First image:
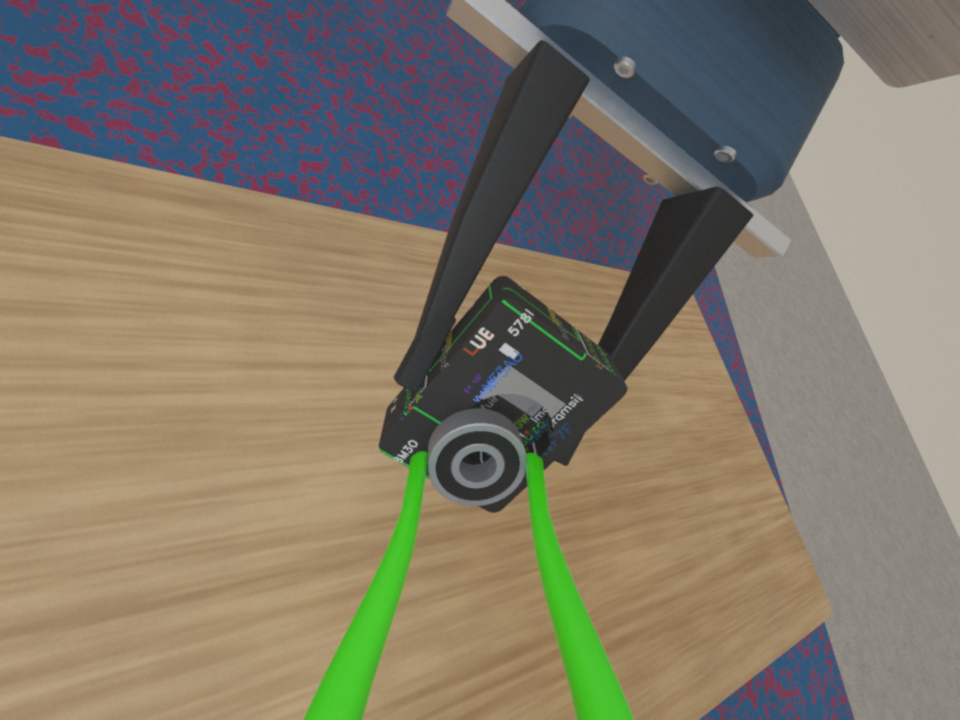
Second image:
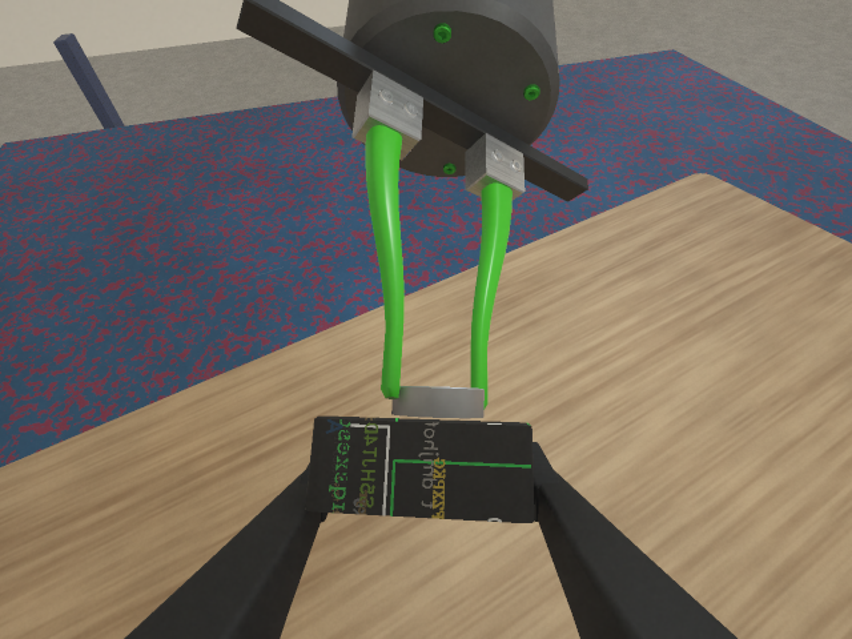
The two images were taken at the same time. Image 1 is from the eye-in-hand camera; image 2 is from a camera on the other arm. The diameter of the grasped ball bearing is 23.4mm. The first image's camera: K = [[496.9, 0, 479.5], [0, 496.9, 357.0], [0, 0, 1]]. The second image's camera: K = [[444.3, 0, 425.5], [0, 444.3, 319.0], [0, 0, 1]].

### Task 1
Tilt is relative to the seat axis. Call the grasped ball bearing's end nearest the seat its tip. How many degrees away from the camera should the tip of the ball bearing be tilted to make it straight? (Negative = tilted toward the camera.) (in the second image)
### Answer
-6°
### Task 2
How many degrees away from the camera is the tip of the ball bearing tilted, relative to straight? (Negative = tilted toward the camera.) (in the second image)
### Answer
6°
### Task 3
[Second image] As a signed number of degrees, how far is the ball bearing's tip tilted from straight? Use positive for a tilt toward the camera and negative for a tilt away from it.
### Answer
-6°
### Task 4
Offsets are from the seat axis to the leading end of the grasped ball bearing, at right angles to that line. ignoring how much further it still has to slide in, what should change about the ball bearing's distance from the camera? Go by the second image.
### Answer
make it closer
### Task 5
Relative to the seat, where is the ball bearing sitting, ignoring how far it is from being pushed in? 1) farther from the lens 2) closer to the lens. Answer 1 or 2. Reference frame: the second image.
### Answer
1
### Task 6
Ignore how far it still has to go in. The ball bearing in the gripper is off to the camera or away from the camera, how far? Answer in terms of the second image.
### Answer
Away from the camera, 6.4 mm.
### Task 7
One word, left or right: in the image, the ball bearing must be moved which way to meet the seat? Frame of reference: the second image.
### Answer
left
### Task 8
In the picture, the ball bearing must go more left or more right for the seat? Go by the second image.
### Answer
More left
